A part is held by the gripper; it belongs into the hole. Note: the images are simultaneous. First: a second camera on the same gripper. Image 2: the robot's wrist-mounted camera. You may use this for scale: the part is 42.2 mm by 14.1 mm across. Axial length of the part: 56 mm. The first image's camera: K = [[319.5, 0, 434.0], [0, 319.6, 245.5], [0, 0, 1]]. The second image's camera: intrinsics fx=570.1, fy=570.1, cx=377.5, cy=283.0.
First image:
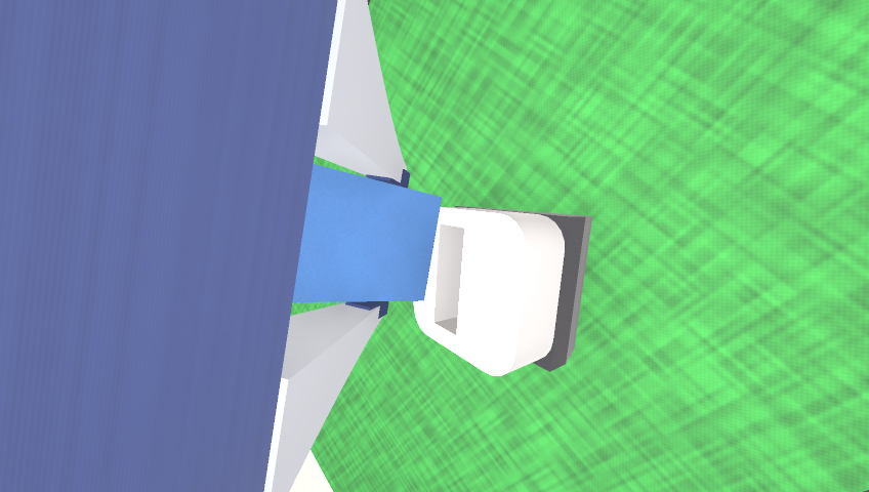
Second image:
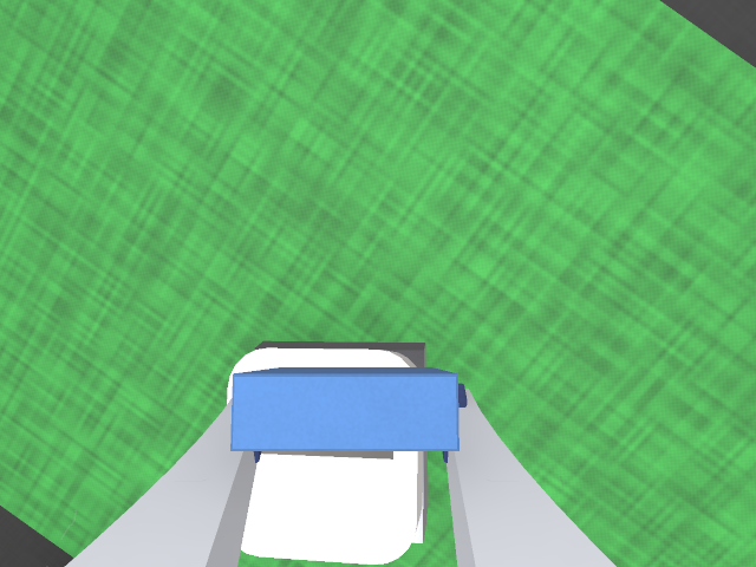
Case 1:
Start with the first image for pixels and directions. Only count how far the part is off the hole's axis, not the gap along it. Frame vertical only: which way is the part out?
Toward the top
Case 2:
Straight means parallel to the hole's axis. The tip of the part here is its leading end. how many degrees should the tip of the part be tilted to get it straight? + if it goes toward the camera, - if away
+3°
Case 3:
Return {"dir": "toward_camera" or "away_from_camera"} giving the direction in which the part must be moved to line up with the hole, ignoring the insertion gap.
{"dir": "toward_camera"}
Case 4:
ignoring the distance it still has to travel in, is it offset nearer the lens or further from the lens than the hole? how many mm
further from the lens, 8.1 mm
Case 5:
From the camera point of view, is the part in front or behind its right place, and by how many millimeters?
Behind, 8.1 mm
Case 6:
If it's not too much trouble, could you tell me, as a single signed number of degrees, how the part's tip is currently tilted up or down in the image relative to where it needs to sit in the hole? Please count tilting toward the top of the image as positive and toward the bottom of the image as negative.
-8°
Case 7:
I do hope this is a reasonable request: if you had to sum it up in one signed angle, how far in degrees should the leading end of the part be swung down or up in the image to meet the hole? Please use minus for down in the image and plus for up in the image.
+8°
